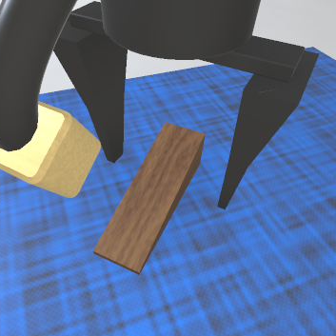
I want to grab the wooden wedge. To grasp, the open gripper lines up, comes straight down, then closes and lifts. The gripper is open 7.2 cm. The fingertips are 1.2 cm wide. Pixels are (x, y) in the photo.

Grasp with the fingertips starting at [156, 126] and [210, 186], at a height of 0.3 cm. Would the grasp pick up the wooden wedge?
No
